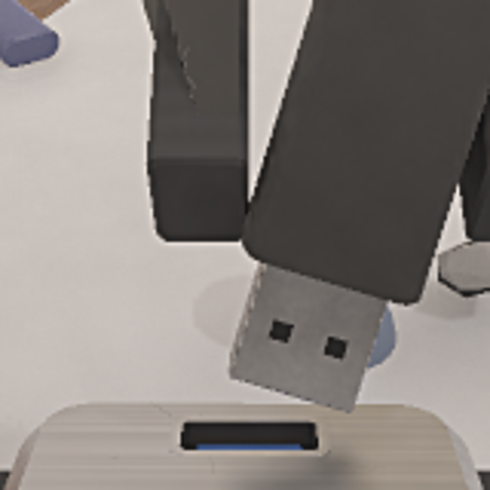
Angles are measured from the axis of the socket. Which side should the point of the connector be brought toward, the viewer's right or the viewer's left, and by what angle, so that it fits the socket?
The viewer's right, 17°
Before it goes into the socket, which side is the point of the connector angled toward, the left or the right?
It's angled toward the left.
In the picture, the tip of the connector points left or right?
left
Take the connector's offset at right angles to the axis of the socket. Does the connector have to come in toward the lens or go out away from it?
in
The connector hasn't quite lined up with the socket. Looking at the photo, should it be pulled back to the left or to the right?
It should be pulled back to the left.
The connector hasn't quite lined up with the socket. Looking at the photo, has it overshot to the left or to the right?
It has overshot to the right.
